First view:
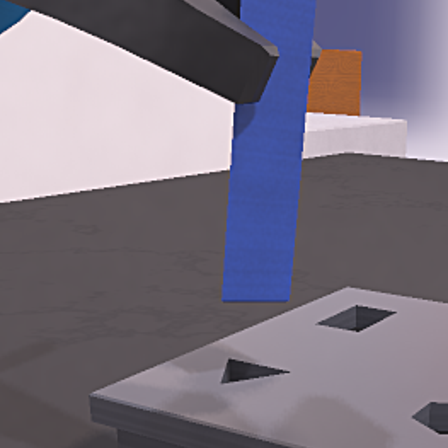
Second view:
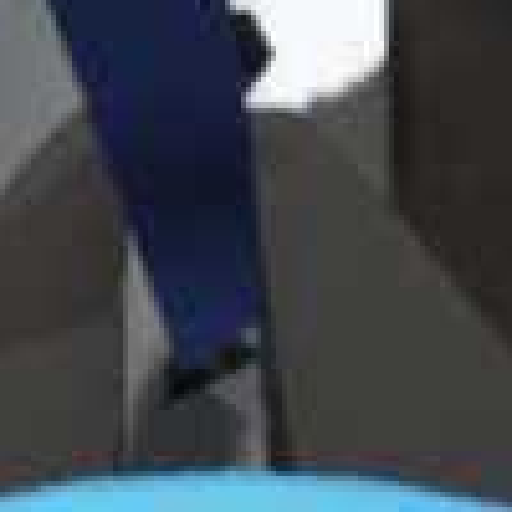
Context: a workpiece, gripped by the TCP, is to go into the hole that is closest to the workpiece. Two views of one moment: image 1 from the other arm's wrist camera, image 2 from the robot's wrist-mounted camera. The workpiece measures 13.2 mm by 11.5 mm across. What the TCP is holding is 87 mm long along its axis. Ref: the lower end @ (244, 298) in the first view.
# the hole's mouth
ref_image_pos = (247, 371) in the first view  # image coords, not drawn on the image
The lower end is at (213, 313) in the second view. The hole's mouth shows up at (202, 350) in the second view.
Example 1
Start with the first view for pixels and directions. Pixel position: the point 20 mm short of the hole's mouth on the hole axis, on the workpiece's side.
(244, 258)

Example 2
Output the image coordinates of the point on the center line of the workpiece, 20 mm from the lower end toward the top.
(253, 176)

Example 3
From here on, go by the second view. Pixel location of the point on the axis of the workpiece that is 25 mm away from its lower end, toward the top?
(190, 228)

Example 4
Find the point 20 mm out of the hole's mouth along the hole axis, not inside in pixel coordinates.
(207, 298)

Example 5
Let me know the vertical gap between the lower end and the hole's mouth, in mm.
13.4

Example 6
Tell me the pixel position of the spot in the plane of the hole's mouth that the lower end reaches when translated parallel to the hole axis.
(209, 347)

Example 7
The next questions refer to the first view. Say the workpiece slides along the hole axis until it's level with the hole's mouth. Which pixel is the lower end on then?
(246, 373)

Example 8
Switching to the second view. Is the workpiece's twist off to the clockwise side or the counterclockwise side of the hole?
counterclockwise

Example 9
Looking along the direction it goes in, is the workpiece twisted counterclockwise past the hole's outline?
Yes.

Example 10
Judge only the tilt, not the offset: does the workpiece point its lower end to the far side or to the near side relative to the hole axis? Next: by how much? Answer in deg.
1° to the near side

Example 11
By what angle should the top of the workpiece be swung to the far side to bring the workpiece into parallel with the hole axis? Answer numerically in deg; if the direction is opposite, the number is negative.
-1

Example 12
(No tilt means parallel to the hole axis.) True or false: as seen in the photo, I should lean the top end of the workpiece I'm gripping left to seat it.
False

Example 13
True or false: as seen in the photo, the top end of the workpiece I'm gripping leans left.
True

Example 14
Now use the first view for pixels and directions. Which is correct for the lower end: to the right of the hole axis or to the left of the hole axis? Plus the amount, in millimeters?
0.1 mm left

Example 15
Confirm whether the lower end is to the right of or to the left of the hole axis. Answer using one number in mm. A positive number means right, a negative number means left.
-0.1

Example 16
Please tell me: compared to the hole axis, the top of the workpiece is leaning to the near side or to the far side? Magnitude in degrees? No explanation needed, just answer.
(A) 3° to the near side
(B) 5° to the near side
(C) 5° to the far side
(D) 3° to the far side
C
